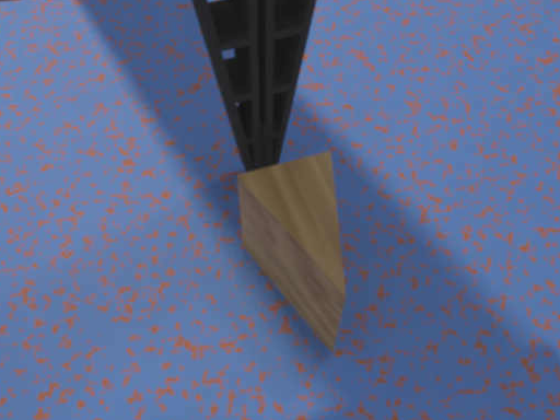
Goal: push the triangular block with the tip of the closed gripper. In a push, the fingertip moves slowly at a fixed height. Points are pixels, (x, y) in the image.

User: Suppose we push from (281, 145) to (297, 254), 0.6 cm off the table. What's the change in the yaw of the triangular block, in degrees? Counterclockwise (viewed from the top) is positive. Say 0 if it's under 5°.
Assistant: 0
